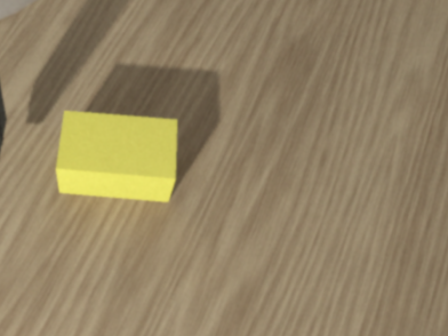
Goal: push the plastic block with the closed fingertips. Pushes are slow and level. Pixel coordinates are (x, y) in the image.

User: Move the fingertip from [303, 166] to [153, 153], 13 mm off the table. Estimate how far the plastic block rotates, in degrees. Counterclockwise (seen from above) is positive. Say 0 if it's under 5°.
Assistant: 0
